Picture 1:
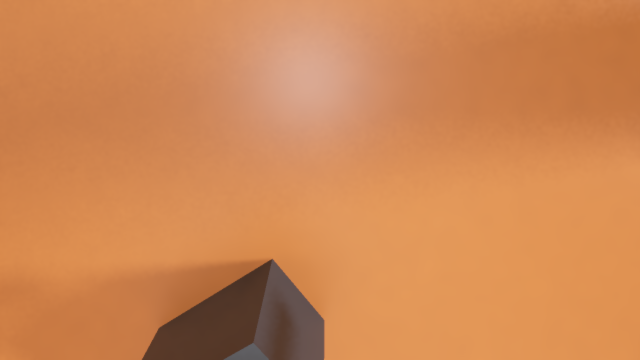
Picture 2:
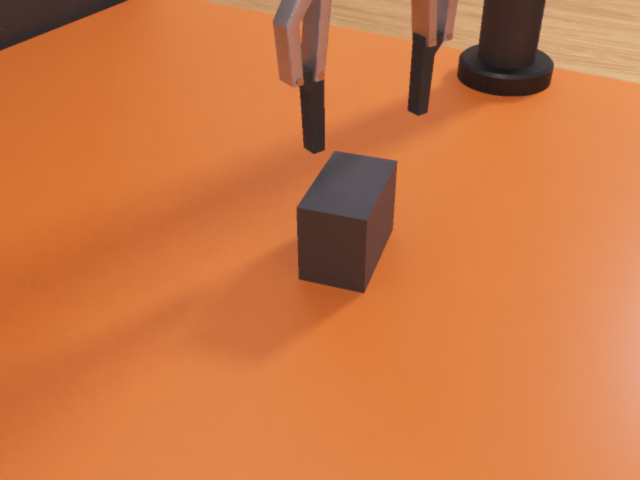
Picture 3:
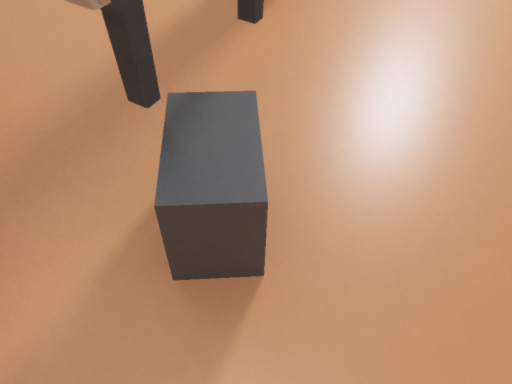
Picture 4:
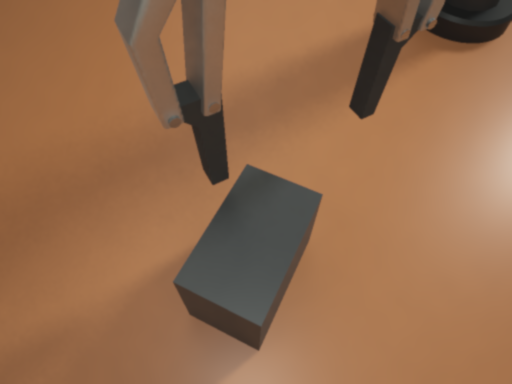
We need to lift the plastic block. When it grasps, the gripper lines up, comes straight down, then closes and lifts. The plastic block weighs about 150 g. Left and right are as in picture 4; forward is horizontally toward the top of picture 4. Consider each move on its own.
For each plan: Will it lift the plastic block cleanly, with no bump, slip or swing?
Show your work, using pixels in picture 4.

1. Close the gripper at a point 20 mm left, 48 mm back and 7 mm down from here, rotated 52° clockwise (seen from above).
Open fingertips: (178, 201) and (336, 260)
Their height above the table: 56 mm
Way in: clear.
Between the pads: nothing. They close 2 mm short of it.
Answer: No

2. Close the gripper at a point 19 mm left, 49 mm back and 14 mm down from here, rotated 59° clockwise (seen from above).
Open fingertips: (188, 201) and (333, 277)
Their height above the table: 49 mm
Way in: clear.
The fingers overlap it by 4 mm from their tips.
Width at the pads: 42 mm
Once gripped, the pads press on it head-on.
Weight: about 150 g
Center of mass: (252, 257), 2 mm horizontally from the middle of where it's gripped
The pads can hold that.
Answer: Yes
